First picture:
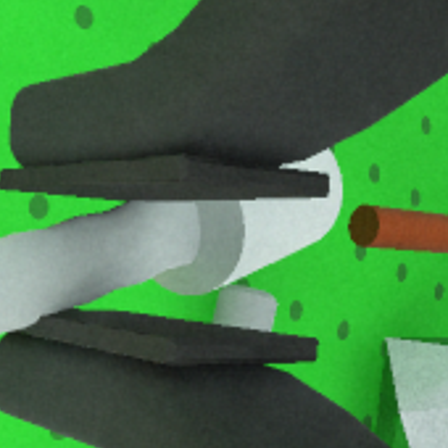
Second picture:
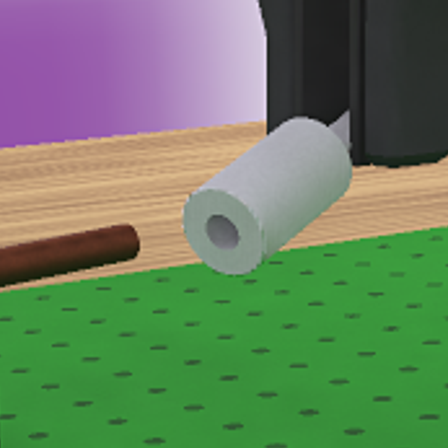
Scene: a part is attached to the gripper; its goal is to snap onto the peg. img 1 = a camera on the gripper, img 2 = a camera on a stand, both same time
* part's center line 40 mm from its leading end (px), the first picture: (83, 259)
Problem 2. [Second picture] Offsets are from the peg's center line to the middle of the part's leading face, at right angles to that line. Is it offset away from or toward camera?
Toward
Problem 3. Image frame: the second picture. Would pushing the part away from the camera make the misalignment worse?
No
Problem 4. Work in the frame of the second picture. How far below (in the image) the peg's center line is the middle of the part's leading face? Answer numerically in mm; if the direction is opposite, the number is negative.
1.3
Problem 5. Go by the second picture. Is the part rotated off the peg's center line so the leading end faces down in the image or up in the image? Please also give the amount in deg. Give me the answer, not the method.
down, 18°
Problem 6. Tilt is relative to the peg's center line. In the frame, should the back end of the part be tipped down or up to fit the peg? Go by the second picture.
down
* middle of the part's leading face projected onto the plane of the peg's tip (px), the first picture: (361, 195)
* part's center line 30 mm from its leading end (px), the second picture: (332, 144)
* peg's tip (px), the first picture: (363, 225)
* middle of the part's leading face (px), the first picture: (290, 186)
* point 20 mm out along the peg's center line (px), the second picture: (239, 219)
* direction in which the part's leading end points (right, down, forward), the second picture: [-0.57, 0.47, -0.68]
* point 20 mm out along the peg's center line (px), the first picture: (254, 215)
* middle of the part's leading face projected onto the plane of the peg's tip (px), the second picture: (144, 248)
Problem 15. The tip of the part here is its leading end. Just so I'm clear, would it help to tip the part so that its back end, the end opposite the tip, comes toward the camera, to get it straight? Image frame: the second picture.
Yes
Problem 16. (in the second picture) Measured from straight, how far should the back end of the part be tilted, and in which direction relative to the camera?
10°, toward the camera
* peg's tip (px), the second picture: (127, 241)
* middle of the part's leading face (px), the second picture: (222, 232)
